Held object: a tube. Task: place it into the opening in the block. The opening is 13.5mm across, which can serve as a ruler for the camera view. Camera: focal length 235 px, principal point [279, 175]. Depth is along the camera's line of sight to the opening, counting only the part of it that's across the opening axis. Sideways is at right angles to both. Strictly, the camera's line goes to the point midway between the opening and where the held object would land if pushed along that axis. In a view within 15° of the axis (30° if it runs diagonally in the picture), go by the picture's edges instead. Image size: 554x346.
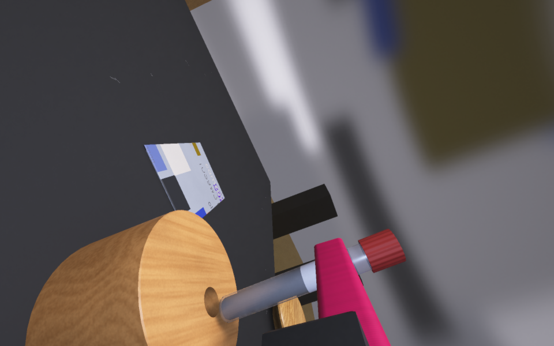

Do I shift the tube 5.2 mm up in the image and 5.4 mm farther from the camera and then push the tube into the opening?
Not yet. That move goes the wrong way. Tilt the tube's rear end 2 deg down in the image and 2 deg farther from the camera, pivoting on its tip. Move the tube 5.2 mm up in the image and 5.4 mm closer to the camera. Then guide it straight in.
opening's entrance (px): [211, 301]
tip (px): [225, 309]
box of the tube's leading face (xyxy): [219, 297, 230, 322]
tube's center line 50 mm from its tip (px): [319, 273]
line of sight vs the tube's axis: 61 deg
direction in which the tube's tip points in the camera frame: [-0.91, 0.40, 0.12]
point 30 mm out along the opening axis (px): [269, 282]
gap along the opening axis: 3.1 mm
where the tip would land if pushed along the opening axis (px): [219, 311]
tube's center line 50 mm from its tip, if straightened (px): [321, 277]
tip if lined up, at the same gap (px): [217, 299]
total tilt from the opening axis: 3 deg
